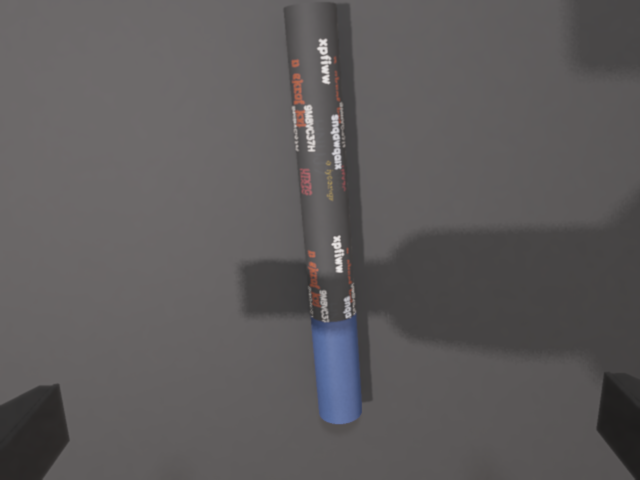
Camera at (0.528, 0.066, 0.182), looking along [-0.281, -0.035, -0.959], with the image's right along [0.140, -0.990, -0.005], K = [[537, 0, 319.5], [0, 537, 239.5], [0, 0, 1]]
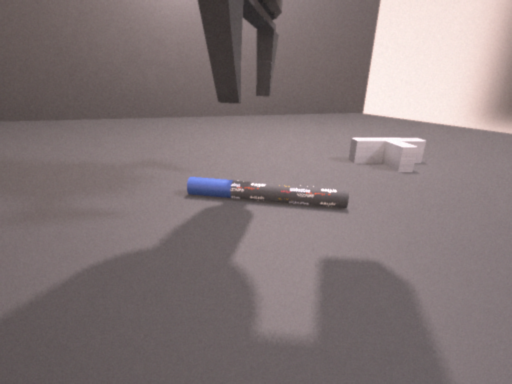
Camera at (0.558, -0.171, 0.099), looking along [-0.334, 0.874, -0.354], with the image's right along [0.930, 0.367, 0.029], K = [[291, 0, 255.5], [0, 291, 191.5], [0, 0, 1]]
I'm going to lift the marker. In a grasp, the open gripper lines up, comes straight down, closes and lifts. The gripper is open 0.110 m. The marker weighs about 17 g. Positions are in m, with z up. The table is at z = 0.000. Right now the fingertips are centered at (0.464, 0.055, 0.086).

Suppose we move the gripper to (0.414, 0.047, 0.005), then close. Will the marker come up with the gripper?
Yes
